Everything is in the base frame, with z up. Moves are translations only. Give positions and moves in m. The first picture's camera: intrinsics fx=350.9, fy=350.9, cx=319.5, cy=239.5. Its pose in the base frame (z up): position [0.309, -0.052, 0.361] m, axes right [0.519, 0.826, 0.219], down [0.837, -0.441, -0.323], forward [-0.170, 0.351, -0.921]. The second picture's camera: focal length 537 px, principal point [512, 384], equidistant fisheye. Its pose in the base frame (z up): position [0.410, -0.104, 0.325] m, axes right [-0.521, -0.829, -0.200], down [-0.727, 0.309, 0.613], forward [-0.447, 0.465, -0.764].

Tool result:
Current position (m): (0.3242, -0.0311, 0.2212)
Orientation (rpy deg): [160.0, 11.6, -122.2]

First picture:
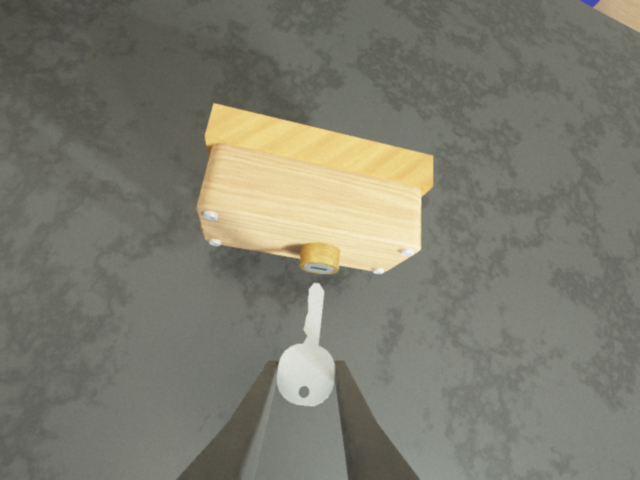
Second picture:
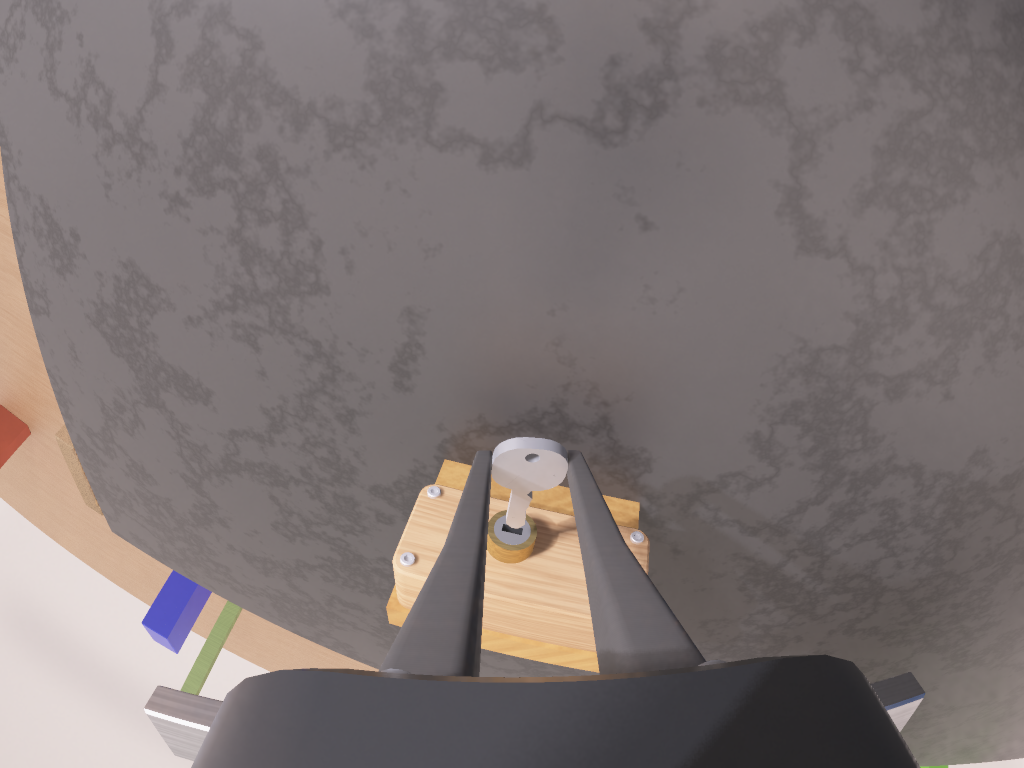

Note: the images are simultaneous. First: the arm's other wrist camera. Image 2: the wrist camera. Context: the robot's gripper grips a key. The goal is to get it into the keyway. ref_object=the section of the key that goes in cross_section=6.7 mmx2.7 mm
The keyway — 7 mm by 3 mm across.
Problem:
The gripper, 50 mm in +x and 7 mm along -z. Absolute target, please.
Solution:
(0.3742, -0.0311, 0.2142)
